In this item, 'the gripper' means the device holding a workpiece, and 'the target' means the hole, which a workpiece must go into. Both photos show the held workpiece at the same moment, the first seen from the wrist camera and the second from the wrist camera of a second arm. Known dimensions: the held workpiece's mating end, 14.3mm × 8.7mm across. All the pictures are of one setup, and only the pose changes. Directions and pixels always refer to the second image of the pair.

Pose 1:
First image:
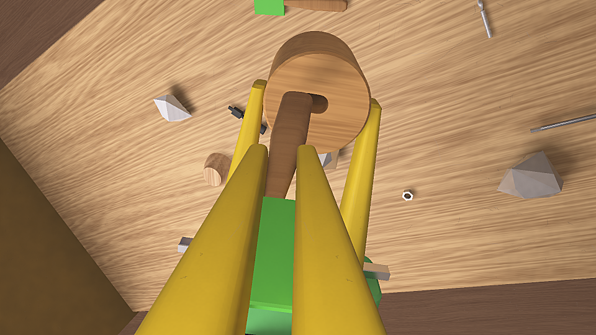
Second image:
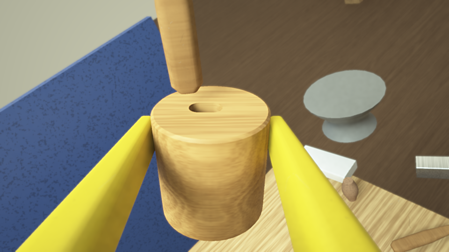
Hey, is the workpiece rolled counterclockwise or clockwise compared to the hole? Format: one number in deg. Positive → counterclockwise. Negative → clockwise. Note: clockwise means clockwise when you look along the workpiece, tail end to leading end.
+6
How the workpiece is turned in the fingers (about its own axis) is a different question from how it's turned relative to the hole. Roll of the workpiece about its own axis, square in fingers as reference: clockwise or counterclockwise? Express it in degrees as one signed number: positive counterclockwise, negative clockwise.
-3
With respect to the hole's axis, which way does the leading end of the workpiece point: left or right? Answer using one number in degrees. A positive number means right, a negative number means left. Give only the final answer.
+5
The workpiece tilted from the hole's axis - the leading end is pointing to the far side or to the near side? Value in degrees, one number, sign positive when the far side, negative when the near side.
+8
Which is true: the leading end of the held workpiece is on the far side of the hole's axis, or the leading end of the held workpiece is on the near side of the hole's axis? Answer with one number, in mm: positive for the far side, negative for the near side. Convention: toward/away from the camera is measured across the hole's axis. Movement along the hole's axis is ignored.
+5.0
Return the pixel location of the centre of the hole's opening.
(205, 107)
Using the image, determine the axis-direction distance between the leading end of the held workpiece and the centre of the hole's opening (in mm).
6.3 mm

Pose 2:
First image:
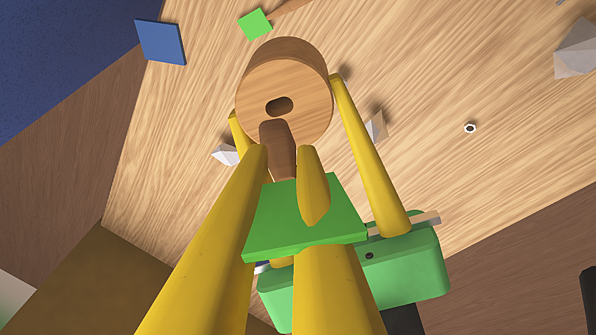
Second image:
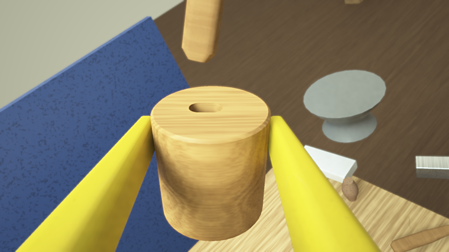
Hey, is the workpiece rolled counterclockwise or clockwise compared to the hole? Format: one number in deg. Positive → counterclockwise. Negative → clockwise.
-12
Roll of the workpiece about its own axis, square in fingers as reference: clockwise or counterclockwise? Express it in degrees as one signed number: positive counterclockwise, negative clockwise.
+9
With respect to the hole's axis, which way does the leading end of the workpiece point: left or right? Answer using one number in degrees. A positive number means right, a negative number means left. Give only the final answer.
-10
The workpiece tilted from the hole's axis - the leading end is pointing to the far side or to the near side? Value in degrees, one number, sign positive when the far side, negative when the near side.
-5
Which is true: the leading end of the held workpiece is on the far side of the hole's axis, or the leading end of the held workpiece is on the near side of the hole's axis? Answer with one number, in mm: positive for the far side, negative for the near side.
-0.7
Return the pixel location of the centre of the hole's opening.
(205, 107)
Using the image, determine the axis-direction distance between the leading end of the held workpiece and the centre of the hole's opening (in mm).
22.5 mm

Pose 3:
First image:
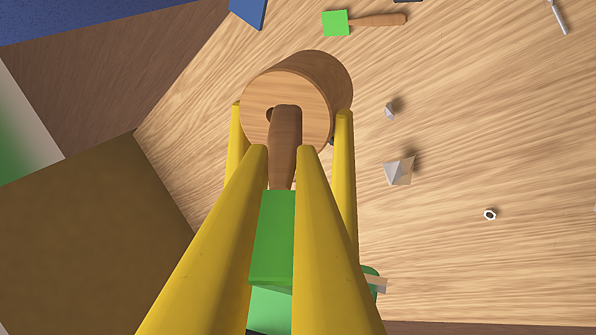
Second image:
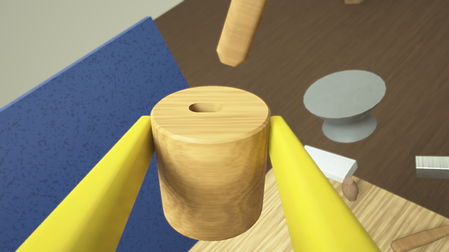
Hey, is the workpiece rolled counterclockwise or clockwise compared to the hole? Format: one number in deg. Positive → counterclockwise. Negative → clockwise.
0
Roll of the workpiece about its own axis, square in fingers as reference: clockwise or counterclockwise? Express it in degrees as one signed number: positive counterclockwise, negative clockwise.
0
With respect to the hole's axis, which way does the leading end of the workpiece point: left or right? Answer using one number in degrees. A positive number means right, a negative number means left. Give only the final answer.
-17
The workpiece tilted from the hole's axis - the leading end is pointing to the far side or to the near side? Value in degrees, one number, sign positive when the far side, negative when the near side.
+1
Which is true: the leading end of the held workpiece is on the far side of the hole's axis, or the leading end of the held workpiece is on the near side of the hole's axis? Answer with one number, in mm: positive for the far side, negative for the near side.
+10.0
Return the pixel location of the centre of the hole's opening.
(205, 107)
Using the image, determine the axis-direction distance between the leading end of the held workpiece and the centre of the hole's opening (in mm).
17.2 mm

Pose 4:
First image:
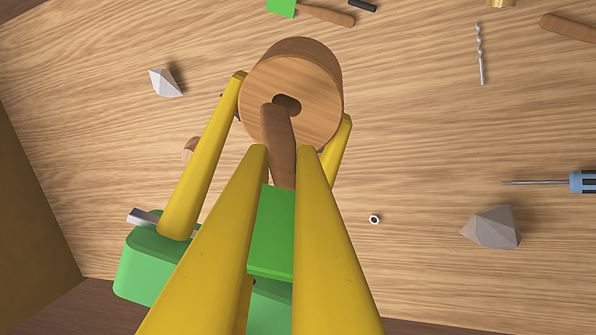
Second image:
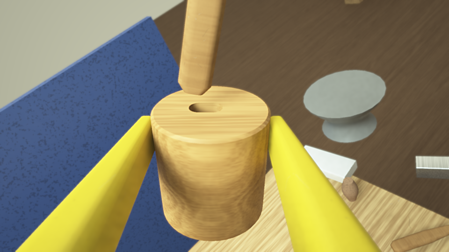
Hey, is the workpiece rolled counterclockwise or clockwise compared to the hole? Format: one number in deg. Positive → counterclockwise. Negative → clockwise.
+1
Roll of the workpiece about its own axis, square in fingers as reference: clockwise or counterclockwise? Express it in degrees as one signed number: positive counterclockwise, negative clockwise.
-20
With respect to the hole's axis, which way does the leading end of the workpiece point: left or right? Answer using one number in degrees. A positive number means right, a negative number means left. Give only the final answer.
-11
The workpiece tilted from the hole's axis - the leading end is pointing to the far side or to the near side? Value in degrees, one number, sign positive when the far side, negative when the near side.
-2
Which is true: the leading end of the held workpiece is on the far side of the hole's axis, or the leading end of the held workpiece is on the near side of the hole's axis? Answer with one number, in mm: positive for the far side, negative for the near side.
-1.4
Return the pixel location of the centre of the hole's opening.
(205, 107)
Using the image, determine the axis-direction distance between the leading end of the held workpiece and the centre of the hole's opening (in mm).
8.3 mm

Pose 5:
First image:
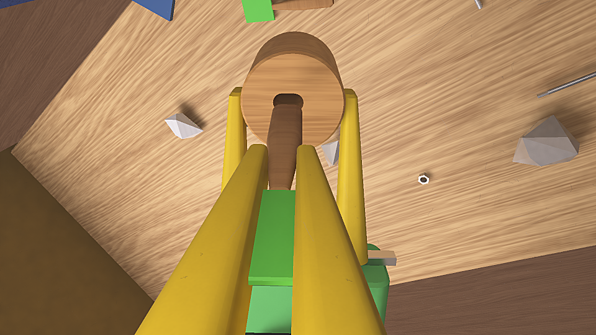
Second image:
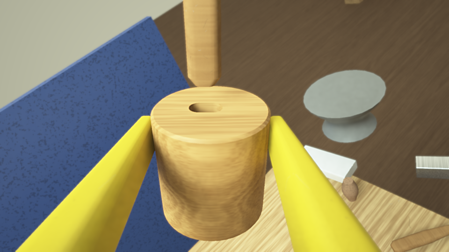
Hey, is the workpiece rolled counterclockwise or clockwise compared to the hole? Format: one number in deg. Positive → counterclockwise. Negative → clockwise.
0
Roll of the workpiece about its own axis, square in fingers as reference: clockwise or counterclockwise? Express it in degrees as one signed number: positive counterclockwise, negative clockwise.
0
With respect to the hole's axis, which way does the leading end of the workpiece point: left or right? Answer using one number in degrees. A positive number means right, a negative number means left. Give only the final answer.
0
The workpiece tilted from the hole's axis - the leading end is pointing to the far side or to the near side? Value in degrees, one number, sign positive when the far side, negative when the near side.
0
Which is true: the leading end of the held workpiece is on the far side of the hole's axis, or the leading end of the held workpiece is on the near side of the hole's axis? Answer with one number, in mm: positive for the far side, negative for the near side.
0.0
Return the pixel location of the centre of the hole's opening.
(205, 107)
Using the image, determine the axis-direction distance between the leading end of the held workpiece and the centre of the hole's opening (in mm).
11.1 mm

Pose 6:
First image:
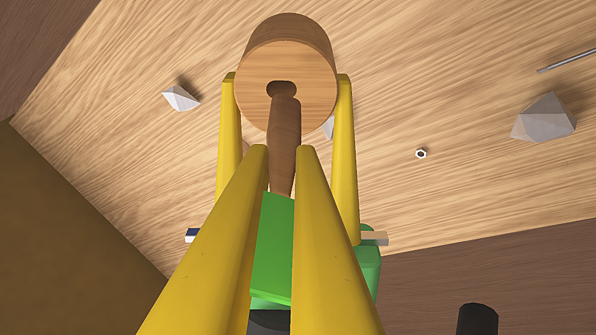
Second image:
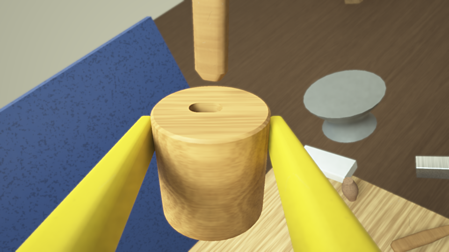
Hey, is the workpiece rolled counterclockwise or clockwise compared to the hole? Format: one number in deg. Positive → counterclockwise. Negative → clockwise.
-20
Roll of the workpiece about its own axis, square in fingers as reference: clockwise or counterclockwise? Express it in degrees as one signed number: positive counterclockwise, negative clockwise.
-20
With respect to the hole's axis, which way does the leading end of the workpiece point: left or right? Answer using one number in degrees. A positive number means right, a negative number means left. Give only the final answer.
-1
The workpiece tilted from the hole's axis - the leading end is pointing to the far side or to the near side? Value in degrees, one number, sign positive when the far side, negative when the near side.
0
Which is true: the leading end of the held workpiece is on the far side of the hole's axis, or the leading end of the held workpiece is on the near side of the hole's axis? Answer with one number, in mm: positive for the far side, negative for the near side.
-0.2
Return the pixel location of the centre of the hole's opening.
(205, 107)
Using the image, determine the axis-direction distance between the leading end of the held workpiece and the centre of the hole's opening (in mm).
13.9 mm
